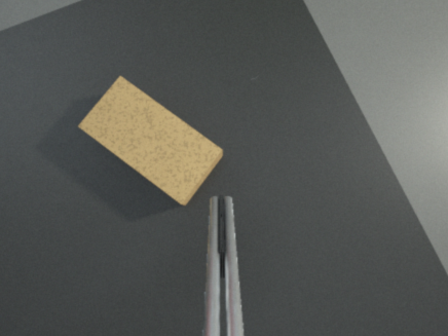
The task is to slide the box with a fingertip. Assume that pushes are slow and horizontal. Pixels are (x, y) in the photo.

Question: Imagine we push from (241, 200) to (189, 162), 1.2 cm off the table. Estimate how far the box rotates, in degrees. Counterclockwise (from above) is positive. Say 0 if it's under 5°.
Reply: 0
